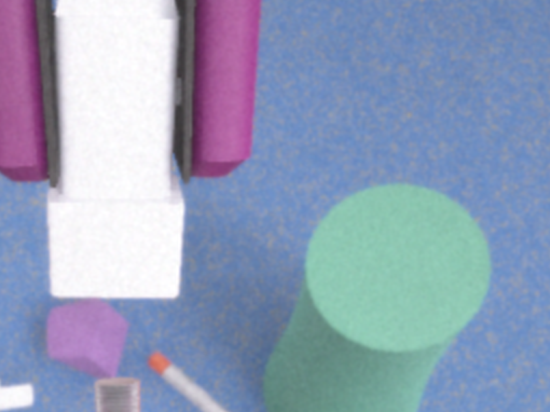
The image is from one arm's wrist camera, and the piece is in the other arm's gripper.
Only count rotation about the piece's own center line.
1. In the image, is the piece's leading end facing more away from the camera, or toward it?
away
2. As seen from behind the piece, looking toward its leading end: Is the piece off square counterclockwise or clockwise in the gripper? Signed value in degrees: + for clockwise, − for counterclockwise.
0
